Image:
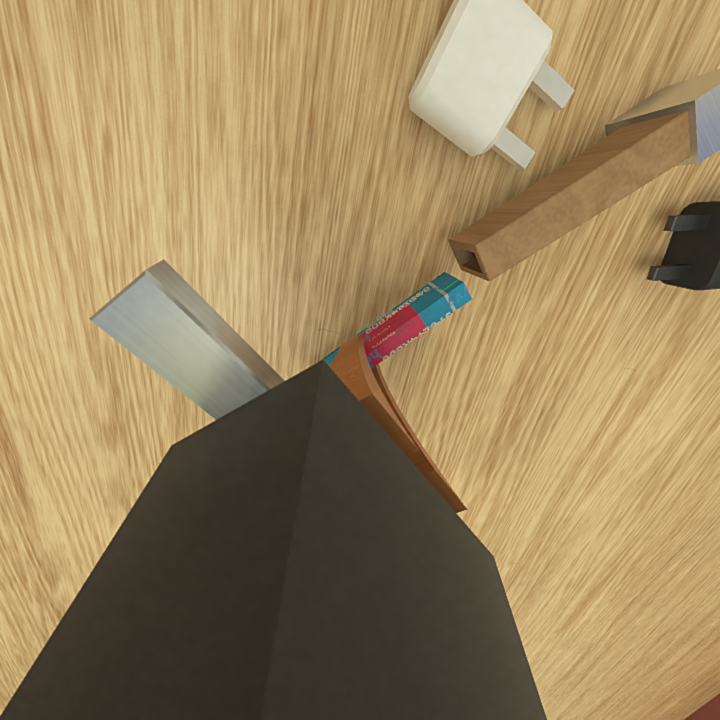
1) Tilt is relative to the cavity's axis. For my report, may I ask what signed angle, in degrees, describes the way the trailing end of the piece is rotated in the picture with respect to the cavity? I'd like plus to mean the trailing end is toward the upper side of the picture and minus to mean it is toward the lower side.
-3°
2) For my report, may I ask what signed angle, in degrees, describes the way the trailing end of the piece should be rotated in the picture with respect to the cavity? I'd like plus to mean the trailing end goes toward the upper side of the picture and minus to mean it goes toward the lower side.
+3°
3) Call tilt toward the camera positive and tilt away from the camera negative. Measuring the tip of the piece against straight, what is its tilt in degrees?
+2°
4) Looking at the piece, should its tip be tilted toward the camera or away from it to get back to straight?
away
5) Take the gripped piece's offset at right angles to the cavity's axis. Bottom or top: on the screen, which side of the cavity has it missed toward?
bottom
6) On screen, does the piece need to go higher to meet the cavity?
Yes
